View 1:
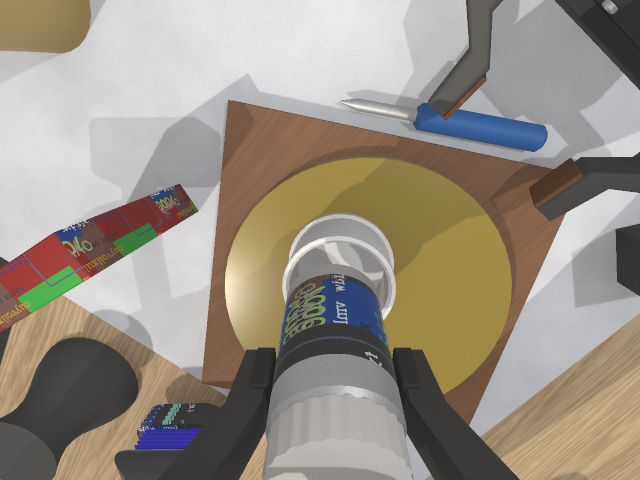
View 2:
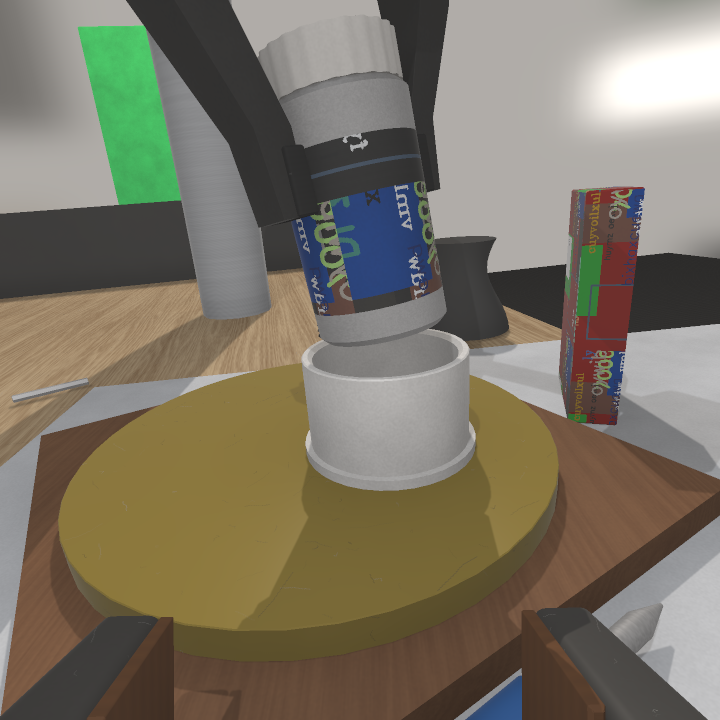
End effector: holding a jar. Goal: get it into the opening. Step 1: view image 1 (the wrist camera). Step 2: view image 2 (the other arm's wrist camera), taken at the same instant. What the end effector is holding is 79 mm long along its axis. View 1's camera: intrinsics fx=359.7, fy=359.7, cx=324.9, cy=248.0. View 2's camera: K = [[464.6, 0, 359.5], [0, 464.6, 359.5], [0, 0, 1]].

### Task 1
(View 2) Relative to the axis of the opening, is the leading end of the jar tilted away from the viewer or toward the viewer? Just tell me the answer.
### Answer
toward
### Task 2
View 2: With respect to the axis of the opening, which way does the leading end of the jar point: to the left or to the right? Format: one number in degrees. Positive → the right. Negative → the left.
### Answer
8
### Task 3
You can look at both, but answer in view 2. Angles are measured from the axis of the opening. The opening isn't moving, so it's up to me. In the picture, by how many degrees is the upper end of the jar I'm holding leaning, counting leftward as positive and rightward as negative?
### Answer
8°
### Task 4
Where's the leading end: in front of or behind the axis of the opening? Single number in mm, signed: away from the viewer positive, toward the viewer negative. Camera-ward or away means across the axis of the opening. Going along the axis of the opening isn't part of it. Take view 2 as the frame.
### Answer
3.2
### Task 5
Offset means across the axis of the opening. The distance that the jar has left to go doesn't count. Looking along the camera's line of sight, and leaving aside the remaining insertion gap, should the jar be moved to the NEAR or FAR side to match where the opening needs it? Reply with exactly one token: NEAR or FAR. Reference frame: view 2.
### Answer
NEAR
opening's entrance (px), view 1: (338, 290)
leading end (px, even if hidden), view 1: (332, 300)
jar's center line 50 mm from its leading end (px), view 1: (335, 393)
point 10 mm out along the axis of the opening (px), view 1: (337, 301)
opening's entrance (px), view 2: (384, 348)
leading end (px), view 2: (383, 327)
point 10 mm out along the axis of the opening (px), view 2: (382, 318)
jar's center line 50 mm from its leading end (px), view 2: (348, 161)
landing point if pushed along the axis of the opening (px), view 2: (384, 345)
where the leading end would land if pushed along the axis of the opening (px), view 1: (333, 294)
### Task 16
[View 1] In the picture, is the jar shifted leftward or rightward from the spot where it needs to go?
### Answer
It's shifted leftward.
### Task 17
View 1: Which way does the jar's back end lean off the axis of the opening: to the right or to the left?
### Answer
right
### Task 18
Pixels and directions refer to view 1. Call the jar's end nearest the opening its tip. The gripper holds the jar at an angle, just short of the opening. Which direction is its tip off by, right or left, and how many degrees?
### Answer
Left, 5 degrees
